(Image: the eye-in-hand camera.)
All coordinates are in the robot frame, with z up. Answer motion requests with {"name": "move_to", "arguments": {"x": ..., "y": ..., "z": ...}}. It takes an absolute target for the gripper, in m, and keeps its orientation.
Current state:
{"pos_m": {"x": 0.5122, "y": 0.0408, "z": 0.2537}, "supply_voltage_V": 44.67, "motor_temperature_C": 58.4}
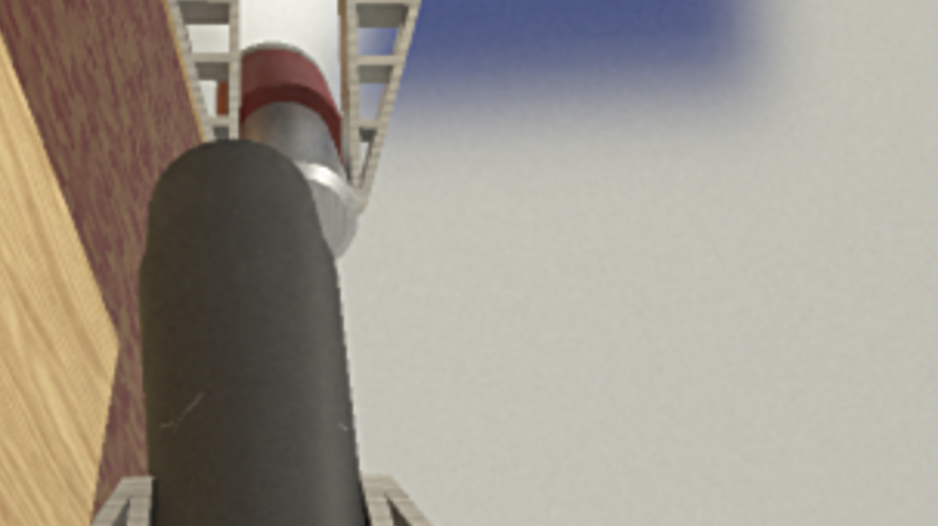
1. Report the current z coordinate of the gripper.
0.2537 m
